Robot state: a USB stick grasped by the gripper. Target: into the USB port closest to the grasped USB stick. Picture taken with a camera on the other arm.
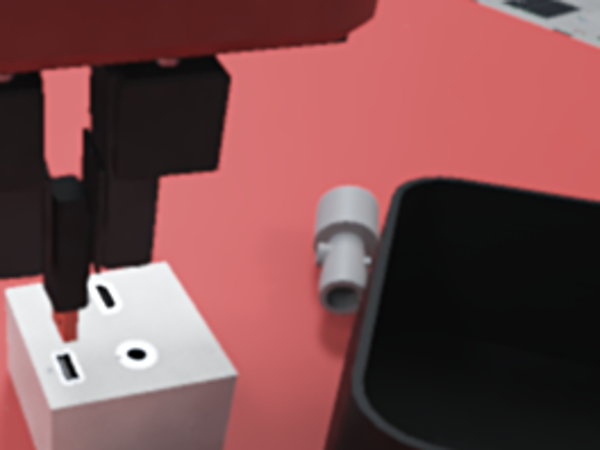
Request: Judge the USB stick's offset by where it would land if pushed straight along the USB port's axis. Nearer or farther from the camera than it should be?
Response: nearer

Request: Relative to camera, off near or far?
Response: Near

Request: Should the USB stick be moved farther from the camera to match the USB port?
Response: Yes

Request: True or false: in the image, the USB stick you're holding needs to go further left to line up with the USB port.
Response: False

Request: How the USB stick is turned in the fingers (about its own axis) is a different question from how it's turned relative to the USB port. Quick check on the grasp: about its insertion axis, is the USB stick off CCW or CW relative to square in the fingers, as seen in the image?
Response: CCW

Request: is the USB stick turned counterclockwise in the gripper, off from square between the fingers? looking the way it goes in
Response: yes

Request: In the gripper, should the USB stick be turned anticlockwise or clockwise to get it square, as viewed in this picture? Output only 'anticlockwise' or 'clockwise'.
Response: clockwise
